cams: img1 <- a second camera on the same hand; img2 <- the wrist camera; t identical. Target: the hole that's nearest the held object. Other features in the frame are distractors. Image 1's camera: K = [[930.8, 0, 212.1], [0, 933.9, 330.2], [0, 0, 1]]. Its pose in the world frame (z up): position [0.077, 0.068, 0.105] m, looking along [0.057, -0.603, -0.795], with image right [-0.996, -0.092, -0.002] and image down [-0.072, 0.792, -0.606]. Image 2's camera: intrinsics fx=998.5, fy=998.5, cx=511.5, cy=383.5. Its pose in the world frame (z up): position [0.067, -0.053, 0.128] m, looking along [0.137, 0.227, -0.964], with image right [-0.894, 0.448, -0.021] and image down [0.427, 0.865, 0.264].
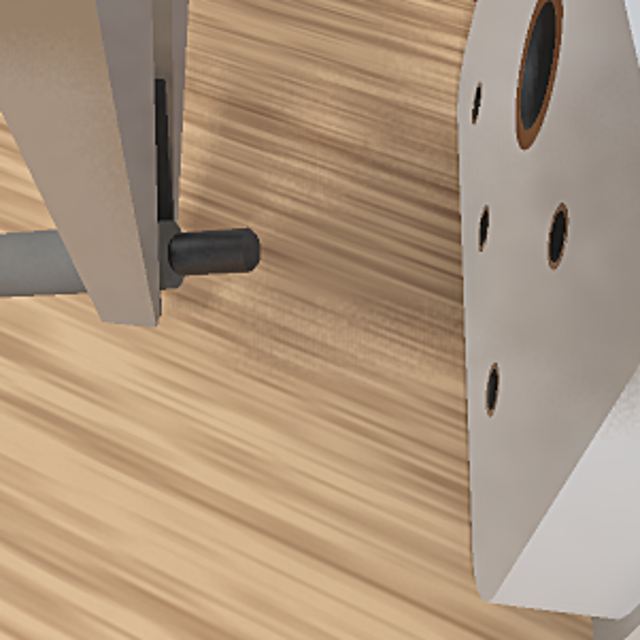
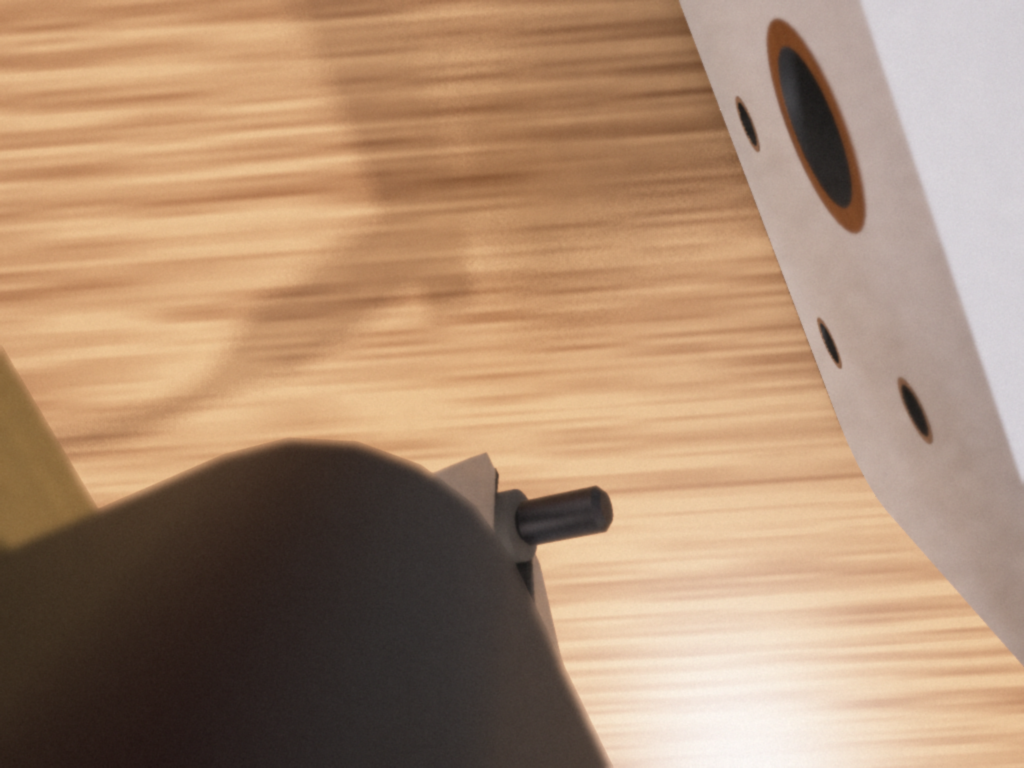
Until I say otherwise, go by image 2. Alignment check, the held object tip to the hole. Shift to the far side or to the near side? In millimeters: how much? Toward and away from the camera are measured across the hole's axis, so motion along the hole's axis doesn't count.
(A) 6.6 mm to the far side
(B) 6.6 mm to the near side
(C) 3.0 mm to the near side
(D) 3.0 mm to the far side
B
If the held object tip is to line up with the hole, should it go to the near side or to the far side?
near side
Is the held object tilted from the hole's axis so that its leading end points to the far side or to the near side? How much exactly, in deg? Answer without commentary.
15° to the near side
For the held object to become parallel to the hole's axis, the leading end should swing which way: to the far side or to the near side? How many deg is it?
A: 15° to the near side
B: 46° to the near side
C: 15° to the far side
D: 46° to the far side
C
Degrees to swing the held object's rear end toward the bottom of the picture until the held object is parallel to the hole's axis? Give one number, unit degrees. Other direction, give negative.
10
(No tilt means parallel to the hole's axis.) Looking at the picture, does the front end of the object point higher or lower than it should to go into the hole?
lower
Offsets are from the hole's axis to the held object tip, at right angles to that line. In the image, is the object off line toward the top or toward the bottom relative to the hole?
Toward the top
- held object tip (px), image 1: [255, 249]
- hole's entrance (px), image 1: [557, 236]
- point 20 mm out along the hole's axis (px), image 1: [380, 219]
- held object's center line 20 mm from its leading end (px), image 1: [110, 258]
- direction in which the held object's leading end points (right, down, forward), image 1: [0.93, -0.03, -0.36]
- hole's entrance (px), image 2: [915, 410]
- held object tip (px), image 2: [606, 507]
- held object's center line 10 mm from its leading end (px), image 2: [529, 523]
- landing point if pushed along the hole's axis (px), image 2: [891, 392]
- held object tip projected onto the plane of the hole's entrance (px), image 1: [540, 278]
